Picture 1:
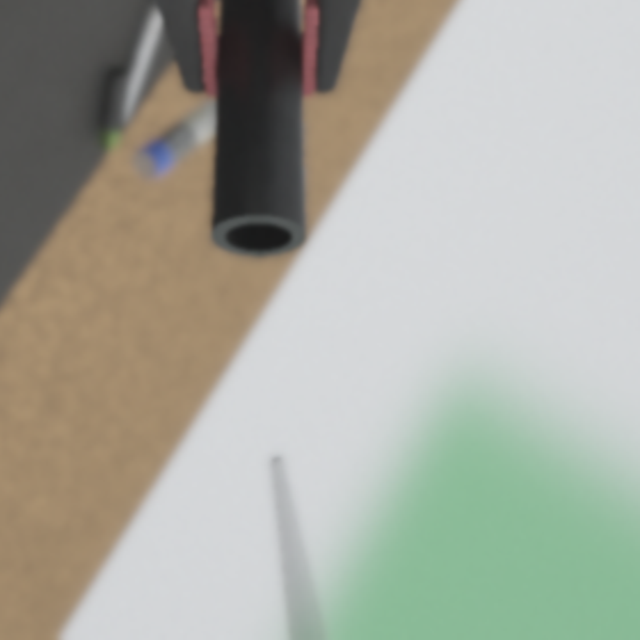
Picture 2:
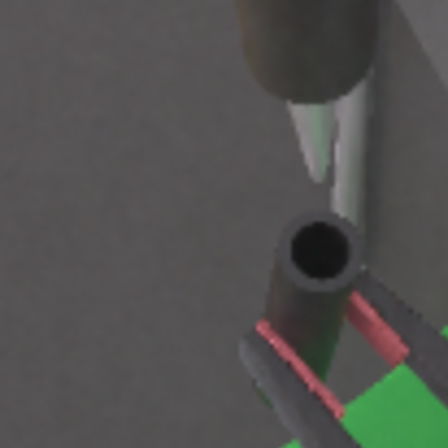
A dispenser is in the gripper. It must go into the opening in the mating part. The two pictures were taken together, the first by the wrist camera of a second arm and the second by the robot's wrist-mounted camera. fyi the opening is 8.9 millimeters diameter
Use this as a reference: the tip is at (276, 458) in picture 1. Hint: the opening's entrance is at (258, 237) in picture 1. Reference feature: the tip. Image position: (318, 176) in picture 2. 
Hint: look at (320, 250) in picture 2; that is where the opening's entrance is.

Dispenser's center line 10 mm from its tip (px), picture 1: (292, 551)
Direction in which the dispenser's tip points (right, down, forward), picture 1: [-0.18, -0.80, 0.57]
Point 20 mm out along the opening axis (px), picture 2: (334, 197)
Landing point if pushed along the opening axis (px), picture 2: (301, 251)
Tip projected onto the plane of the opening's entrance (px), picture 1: (275, 243)
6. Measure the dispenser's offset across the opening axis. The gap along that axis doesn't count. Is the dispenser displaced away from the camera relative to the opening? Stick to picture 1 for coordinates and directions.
Yes
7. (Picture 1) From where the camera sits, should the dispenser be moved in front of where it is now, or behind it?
in front
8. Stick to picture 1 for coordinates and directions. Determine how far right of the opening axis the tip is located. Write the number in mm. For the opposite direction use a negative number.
2.2
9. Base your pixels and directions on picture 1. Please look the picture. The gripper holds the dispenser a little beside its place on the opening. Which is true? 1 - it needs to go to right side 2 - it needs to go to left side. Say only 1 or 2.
2
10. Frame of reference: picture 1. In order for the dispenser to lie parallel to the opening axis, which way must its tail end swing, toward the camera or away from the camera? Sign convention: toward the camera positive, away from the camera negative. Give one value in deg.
-2
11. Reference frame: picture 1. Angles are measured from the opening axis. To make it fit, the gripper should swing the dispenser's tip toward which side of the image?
Right
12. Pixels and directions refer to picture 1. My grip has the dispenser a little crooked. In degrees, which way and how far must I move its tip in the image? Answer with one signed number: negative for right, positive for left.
-10°
